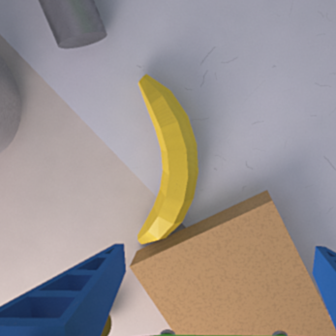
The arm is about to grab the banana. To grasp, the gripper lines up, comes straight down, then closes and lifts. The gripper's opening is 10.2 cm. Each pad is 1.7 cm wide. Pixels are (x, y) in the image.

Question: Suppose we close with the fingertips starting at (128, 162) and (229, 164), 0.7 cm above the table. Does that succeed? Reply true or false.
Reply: true
